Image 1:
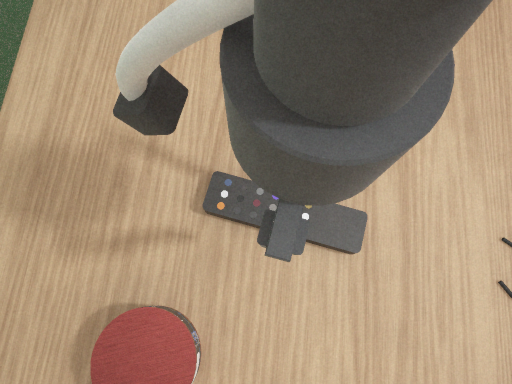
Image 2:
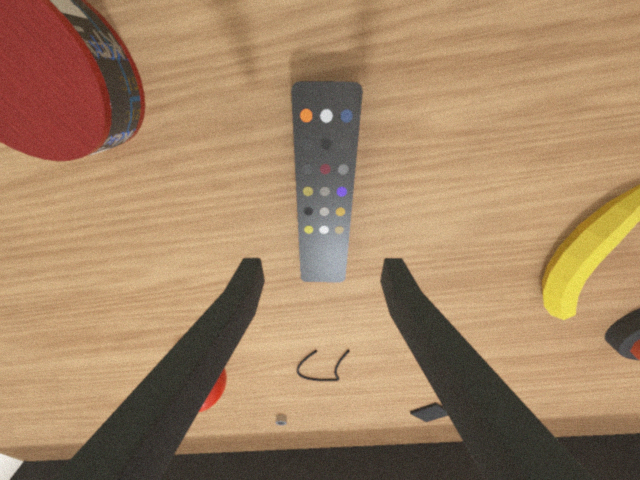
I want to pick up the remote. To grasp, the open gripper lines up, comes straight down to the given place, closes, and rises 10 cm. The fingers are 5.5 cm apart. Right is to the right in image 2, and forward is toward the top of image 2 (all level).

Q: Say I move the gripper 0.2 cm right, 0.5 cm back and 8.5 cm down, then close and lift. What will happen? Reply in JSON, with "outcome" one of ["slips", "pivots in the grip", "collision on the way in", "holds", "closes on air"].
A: {"outcome": "holds"}

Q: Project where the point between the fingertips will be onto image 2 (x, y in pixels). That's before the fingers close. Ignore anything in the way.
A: (324, 201)

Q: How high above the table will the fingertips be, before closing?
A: 0.8 cm

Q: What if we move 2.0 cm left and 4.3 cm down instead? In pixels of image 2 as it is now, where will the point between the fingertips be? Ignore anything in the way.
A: (290, 223)
